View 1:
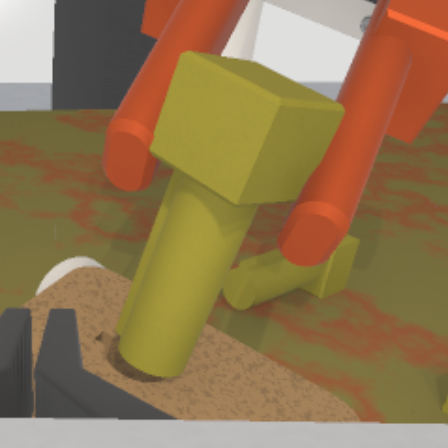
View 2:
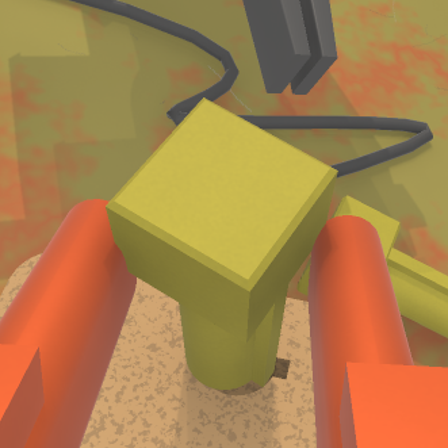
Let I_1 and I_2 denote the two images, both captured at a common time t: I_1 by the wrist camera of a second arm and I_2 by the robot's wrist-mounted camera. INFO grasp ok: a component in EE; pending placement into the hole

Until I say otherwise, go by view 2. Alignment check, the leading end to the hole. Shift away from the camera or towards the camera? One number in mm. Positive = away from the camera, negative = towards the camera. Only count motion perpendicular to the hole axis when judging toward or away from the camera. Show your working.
View 2: leading end at (225, 352), hole at (237, 359)
View 1: leading end at (151, 355), hole at (138, 357)
Let g be the gap along the axis, d the offset away from view 2's camera, and s the offset to the right in view 2
s ≈ -2.9 mm
In view 2 it looks 1.5 mm out along the axis: 0.45 g + 0.89 d + 0.02 s = 1.5
In view 1 it looks 1.9 mm out along the axis: 0.81 g - 0.59 d - 0.01 s = 1.9
Solving: g = 2.6 mm, d = 0.4 mm
=> -0.4
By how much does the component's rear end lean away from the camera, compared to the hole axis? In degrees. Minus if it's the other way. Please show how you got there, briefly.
If it were straight, the component would be seen about 27° from end-on
It's seen about 22° from end-on
Its rear end leans 27 - 22 = 5° towards the camera, so its leading end points away from the camera
=> -5
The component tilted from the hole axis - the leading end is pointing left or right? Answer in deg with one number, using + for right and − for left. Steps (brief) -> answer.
Leading end at (225, 352)
50 mm back along its center line: (225, 243)
If it were straight, that would be at (223, 218)
The difference has a component of 1.9 px right
At about 5.87 px/mm, that's 1.9 / 5.87 = 0.3 mm
Its rear end leans asin(0.3 / 50) = 0° that way
=> 0
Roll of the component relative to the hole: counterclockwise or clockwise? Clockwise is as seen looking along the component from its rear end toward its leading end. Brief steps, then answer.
Across its leading end, its midline runs from (187, 329) to (263, 375)
Matched to the hole, that would run from (180, 342) to (269, 362)
So it's rolled about 20° clockwise
=> clockwise
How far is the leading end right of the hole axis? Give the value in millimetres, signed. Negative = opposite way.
-2.9
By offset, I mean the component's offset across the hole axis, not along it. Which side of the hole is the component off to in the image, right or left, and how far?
Left, 2.9 mm
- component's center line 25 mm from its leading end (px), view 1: (187, 268)
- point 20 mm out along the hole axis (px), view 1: (164, 294)
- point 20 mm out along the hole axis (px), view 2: (238, 315)
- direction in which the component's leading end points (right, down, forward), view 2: [-0.09, 0.46, 0.88]
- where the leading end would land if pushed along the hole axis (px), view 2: (225, 357)
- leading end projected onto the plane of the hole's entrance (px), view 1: (148, 363)
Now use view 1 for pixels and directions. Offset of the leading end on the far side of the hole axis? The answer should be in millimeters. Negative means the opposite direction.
-0.4
